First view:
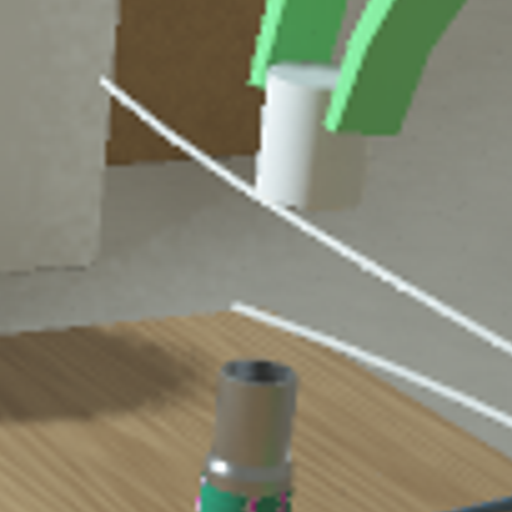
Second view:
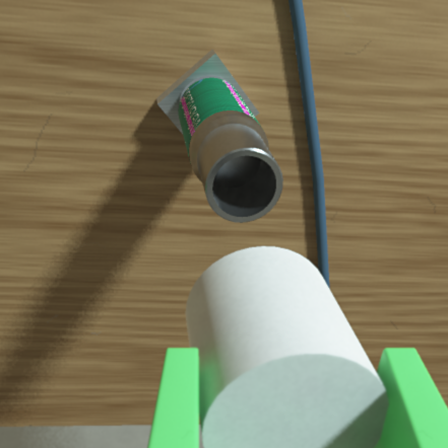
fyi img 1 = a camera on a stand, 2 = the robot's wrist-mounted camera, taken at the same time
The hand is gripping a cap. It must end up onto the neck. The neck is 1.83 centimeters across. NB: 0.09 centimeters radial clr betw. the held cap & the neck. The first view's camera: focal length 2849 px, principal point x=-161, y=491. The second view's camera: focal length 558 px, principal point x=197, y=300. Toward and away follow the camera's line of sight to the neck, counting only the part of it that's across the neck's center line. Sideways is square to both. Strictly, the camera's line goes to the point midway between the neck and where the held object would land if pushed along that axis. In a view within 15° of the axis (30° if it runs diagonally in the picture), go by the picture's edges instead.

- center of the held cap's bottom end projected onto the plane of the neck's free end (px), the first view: x=288, y=376
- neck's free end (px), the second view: x=244, y=187
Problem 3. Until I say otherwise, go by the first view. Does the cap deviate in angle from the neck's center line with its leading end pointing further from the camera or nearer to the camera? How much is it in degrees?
0 degrees
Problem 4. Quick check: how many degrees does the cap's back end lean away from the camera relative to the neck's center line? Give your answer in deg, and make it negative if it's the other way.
0
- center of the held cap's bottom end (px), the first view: x=309, y=194
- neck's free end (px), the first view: x=259, y=371
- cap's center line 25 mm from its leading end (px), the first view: x=322, y=86
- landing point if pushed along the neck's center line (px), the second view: x=222, y=206
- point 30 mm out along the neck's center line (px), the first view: x=273, y=248
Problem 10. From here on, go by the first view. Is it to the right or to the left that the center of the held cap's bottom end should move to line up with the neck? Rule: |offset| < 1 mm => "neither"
left
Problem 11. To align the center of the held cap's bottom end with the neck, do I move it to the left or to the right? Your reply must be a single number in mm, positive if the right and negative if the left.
-6.8
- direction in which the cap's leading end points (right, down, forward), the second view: [-0.10, -0.54, 0.84]
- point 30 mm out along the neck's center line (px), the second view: x=271, y=246
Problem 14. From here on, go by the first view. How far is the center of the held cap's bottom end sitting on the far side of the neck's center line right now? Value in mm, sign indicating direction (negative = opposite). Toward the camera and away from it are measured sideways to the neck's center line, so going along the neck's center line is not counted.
-1.1
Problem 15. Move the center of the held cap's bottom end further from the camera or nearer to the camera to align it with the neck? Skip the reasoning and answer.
further
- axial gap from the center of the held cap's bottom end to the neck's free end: 43.6 mm
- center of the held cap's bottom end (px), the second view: x=256, y=309
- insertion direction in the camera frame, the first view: [-0.05, 0.92, 0.39]
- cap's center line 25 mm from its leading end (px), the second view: x=291, y=413
